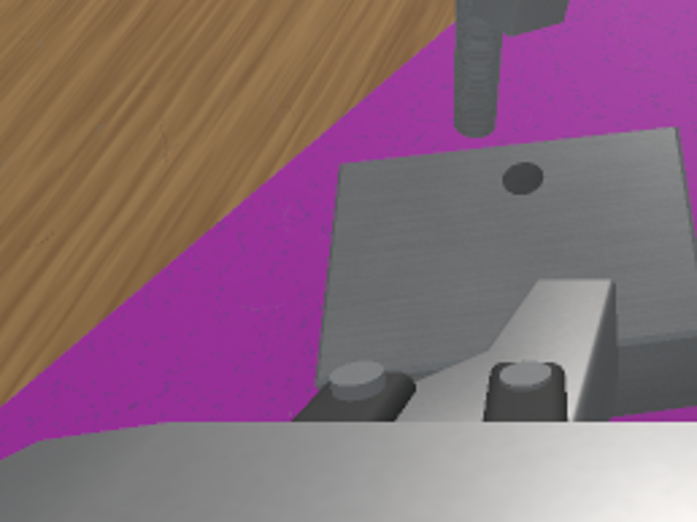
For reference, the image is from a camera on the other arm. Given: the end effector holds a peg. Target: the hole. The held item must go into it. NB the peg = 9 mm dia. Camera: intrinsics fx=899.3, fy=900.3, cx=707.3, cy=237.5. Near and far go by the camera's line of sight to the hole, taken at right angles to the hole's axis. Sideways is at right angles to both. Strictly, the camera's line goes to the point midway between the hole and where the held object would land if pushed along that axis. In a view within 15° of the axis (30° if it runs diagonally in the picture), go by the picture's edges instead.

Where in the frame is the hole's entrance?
(523, 178)
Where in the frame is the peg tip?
(474, 126)
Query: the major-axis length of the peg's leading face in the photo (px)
30
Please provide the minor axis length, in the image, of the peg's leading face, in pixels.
22
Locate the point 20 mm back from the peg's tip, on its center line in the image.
(477, 62)
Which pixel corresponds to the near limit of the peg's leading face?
(477, 137)
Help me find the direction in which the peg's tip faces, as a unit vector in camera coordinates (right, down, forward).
[-0.24, 0.54, 0.81]
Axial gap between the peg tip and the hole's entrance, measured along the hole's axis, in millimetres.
17.9 mm
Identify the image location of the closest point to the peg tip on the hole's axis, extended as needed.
(508, 128)
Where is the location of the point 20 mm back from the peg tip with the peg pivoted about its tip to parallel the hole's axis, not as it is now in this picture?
(452, 60)
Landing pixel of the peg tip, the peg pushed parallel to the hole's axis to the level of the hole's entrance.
(491, 176)
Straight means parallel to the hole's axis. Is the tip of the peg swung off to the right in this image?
No.
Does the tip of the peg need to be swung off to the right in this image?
Yes.
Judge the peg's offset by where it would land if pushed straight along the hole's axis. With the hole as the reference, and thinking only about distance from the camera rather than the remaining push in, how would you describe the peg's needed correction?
Closer to the camera
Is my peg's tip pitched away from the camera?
Yes.
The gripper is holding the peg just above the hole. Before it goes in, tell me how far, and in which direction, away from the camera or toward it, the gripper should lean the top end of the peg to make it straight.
5.2 degrees, away from the camera
